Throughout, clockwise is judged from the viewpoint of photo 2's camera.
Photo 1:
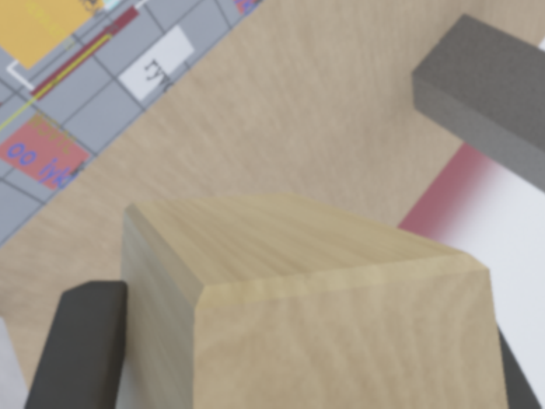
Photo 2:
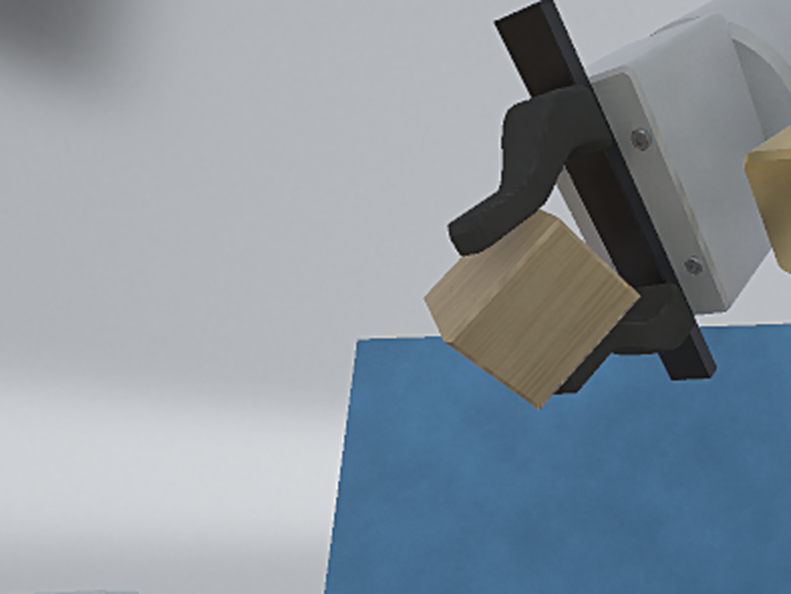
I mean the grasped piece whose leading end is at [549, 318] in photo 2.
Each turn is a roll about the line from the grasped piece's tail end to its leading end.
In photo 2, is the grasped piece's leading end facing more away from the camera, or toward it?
toward
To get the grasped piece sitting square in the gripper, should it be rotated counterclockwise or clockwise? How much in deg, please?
clockwise, 19 deg
